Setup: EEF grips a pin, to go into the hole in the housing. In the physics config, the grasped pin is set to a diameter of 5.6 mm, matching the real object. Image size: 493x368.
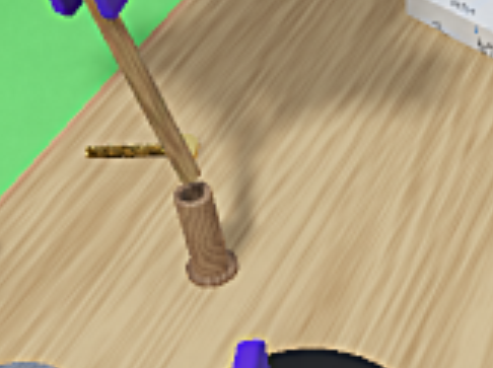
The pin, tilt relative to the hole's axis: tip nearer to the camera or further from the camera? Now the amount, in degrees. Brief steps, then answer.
If it were straight, the pin would be seen about 51° from end-on
It's seen about 63° from end-on
Its back end leans 63 - 51 = 12° further from the camera, so its tip points nearer to the camera
Answer: nearer, 12 degrees

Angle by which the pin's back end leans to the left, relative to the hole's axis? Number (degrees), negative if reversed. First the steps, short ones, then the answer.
Tip at (190, 176)
30 mm back along its center line: (135, 71)
If it were straight, that would be at (163, 76)
The difference has a component of 26.3 px to the left
At about 4.45 px/mm, that's 26.3 / 4.45 = 5.9 mm
Its back end leans asin(5.9 / 30) = 11° that way, so its tip points to the right
Answer: 11
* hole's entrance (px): (192, 192)
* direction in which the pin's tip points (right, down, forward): [0.28, 0.71, 0.65]
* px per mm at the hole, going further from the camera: 2.6
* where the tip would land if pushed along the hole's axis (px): (194, 188)
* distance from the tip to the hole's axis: 1.6 mm
